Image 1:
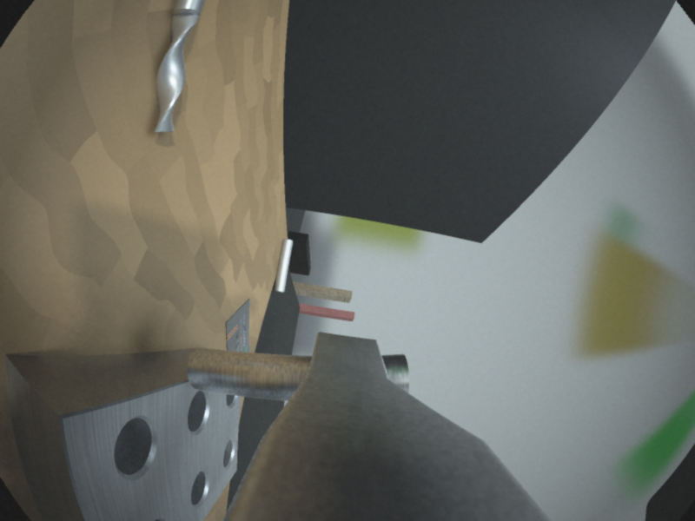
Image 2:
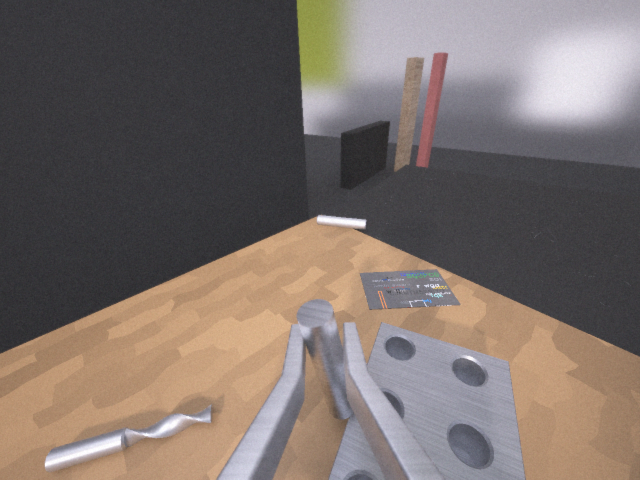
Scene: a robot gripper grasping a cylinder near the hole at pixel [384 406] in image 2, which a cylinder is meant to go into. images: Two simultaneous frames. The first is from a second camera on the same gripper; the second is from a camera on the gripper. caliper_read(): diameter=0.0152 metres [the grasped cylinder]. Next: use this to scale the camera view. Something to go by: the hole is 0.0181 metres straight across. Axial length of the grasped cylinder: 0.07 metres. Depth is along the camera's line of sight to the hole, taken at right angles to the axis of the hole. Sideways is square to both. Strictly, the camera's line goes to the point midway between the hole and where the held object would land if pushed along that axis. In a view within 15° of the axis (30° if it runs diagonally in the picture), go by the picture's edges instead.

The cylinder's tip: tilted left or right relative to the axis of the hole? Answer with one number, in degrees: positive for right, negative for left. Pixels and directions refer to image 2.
9

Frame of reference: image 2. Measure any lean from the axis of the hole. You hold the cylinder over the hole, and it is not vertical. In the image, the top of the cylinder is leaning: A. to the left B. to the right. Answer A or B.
A
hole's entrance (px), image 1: (199, 412)
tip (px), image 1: (198, 368)
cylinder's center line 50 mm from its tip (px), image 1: (340, 379)
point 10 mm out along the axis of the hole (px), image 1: (221, 419)
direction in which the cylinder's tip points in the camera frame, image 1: [-1.00, 0.00, -0.04]
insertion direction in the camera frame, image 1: [-0.99, -0.16, -0.07]
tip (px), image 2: (341, 404)
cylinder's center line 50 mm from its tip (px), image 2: (324, 344)
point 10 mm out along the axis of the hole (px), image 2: (386, 396)
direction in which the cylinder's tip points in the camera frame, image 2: [0.19, 0.84, 0.51]
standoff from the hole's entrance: 3 mm
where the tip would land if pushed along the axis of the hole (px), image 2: (341, 407)
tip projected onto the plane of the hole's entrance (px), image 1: (191, 365)

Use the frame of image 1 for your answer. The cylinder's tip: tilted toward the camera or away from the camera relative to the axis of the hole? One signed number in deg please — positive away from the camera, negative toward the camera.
7
